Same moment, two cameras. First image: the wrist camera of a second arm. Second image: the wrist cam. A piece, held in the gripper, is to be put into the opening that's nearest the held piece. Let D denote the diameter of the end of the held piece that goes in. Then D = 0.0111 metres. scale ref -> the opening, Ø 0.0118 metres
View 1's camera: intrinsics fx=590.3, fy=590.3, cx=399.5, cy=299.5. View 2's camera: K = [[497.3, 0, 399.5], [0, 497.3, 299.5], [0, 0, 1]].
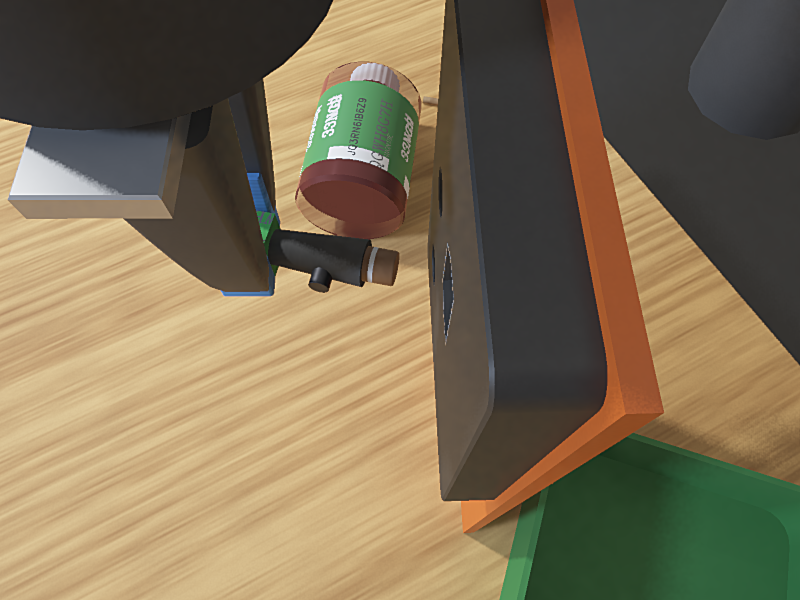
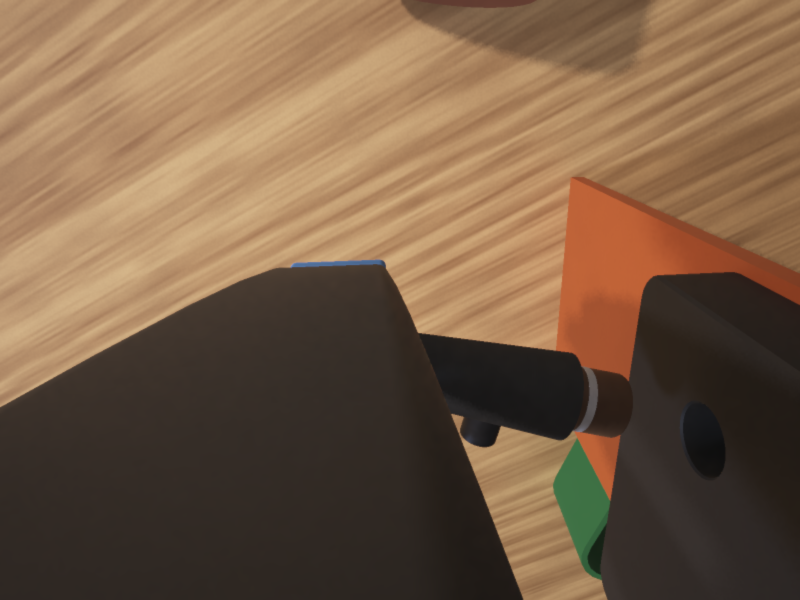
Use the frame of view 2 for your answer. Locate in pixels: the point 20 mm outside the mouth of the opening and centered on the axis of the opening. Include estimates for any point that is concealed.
(577, 444)

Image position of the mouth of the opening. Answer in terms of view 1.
(433, 264)

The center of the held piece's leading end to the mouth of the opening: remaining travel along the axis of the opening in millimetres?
11.3 mm

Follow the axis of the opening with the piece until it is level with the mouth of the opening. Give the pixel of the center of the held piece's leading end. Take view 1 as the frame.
(432, 268)

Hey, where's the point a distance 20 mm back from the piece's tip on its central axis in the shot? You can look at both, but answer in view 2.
(504, 384)

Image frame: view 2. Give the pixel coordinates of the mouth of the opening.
(700, 439)

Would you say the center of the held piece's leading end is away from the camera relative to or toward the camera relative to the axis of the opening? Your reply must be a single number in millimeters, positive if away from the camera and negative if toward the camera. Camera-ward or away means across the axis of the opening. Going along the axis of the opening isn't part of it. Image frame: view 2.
4.0

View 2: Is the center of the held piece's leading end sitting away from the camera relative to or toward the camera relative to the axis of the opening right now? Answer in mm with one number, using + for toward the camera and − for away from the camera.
-4.0

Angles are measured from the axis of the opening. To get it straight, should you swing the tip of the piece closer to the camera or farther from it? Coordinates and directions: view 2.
closer

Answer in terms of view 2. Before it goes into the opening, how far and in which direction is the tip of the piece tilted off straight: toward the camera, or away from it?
8° away from the camera

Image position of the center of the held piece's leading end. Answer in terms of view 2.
(616, 405)

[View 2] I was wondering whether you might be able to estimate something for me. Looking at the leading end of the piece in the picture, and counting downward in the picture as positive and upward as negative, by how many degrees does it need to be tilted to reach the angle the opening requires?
-12°

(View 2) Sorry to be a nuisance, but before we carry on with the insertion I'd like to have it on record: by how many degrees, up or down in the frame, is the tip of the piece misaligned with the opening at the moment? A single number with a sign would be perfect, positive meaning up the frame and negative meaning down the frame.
-12°

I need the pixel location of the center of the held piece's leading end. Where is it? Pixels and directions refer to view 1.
(395, 269)

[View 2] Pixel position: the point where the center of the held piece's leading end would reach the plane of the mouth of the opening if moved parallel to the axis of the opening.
(681, 403)

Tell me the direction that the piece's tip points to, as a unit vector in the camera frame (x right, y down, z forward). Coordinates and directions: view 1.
[0.98, 0.19, -0.11]

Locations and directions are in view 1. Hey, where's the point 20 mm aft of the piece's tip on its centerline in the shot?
(333, 257)

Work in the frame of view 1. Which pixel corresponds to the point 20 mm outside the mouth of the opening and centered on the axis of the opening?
(366, 266)
